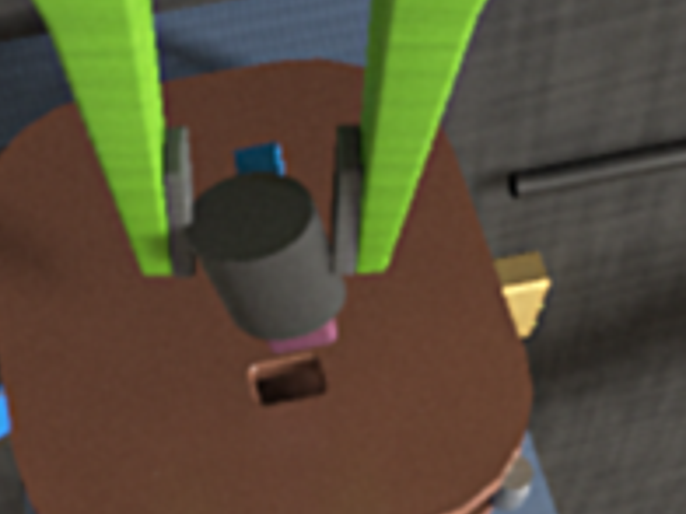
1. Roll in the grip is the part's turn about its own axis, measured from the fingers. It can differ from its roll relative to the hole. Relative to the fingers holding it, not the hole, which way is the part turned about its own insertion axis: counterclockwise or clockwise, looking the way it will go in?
Counterclockwise
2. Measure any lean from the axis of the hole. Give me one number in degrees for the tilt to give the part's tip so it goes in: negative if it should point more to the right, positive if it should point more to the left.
+10°
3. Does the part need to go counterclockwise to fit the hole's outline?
Yes
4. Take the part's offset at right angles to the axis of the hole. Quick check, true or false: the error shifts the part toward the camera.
False
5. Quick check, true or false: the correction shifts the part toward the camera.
True
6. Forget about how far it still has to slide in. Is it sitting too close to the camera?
No
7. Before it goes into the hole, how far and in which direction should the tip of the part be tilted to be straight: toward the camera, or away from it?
9° toward the camera
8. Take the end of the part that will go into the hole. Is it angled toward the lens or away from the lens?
Away from the lens
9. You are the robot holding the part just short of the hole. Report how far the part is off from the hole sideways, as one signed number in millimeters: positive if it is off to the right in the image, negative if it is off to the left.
+1.4 mm
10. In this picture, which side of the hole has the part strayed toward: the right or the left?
It has strayed toward the right.
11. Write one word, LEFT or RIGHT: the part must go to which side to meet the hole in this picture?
LEFT
